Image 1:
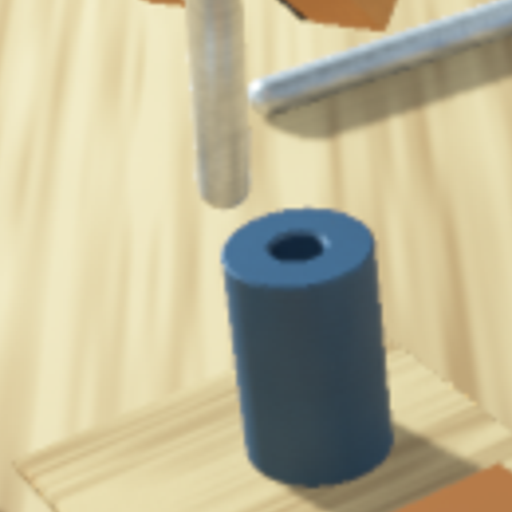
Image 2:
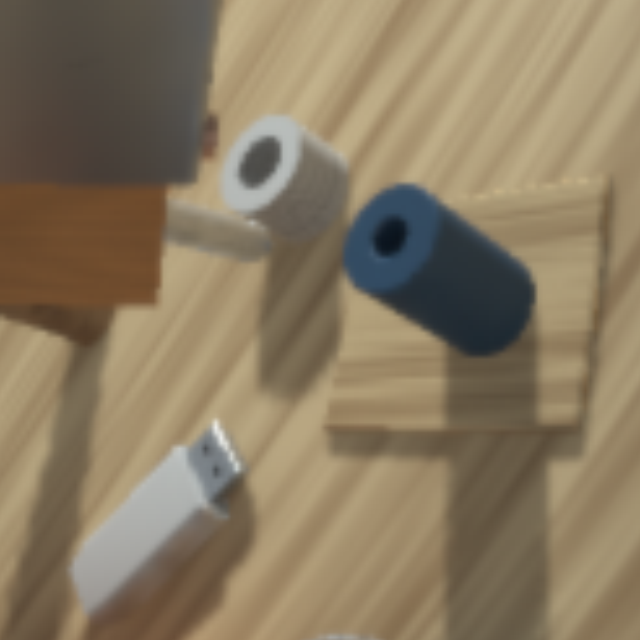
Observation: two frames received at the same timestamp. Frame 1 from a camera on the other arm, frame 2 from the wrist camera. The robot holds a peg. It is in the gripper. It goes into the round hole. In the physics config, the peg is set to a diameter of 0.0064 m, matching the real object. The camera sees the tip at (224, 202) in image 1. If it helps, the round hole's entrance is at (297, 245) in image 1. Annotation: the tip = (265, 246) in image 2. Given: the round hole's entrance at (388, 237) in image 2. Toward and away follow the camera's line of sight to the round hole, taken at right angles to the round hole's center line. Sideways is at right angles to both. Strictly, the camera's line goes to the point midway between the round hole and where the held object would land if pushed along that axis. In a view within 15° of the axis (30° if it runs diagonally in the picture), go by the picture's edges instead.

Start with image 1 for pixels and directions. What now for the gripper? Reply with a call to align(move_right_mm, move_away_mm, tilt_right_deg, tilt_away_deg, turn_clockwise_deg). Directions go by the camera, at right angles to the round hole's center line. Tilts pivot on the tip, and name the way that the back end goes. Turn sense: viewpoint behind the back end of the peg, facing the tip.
align(7.9, 11.2, -3, 12, 0)
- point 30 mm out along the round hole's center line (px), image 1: (273, 27)
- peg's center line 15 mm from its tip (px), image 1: (219, 102)
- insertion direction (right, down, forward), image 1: [0.14, 0.86, 0.50]
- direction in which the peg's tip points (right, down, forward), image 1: [0.09, 0.74, 0.66]
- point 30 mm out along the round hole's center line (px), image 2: (260, 152)
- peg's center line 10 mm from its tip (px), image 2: (217, 233)
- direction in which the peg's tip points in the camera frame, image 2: [0.80, 0.20, 0.57]
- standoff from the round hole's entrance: 13.8 mm
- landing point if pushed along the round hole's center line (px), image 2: (322, 280)
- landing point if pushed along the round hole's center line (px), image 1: (237, 302)
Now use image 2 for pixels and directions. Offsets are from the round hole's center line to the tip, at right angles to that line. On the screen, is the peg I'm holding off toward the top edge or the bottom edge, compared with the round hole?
bottom
